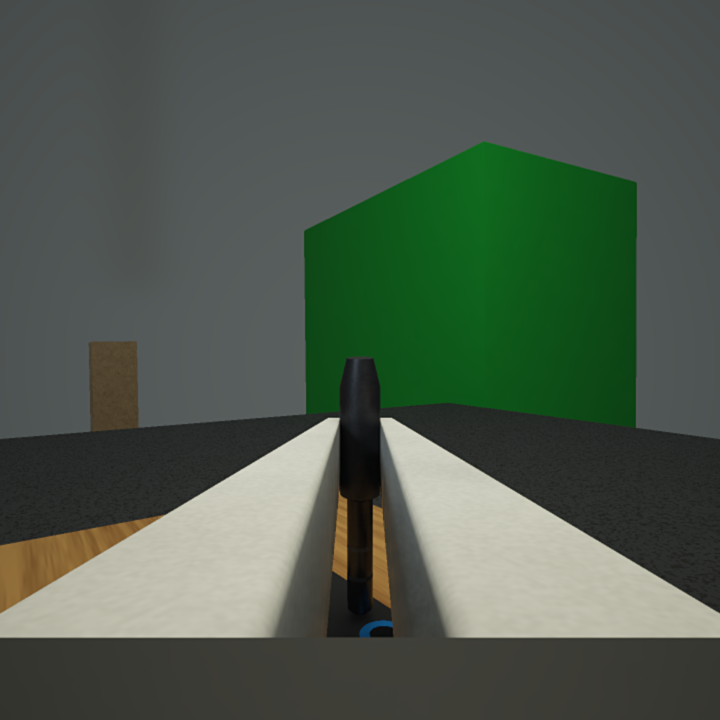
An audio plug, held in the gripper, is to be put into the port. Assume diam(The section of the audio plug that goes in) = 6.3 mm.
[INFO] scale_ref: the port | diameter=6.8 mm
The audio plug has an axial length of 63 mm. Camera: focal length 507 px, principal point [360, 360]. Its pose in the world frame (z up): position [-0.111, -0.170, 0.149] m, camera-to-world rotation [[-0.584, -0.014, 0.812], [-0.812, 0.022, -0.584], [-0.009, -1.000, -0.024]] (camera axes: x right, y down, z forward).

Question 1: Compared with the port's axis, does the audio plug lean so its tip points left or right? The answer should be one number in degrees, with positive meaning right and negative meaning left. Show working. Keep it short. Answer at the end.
Tip at [360, 609]
50 mm back along its center line: [360, 411]
If it were straight, that would be at [358, 409]
The difference has a component of 2.2 px right
At about 4.13 px/mm, that's 2.2 / 4.13 = 0.5 mm
Its top leans asin(0.5 / 50) = 1° that way, so its tip points left
Answer: -1
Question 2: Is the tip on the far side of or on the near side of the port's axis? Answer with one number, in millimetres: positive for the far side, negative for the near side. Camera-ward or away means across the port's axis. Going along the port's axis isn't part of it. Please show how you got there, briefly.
Tip at [360, 609], port at [383, 633]
Gap along the axis ≈ 1.7 mm
Pushed straight in, it lands at [360, 616]
Its miss has a component of 17.5 px to the far side
Scale that way ≈ 2.27 px/mm
Offset = 17.5 / 2.27 = 7.7 mm
Answer: 7.7
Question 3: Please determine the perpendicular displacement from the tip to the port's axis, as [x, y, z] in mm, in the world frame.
[-9.6, 0.1, 0.0]
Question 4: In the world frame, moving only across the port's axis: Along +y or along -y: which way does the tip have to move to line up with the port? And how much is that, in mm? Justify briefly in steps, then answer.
Move right ≈ 5.7 mm, along [-0.60, -0.80, 0.00]
Move to the far side ≈ -7.7 mm, along [0.80, -0.60, 0.00]
y: 5.7 × -0.8 + -7.7 × -0.6 = 0.1 mm
Answer: +y, 0.1 mm
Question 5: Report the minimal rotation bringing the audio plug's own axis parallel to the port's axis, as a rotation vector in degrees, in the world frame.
[2, 4, 0]
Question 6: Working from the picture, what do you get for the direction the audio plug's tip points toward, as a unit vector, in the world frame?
[0.07, -0.04, -1.00]
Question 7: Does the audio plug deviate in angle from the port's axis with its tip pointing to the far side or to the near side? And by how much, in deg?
far side, 5°
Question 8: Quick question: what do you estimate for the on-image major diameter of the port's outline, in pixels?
29 px
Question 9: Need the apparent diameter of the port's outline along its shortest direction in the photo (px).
16 px
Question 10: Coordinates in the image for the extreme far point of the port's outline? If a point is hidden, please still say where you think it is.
[383, 625]
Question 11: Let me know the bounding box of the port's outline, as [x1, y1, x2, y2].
[369, 625, 398, 642]
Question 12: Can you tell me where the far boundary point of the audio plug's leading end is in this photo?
[360, 604]
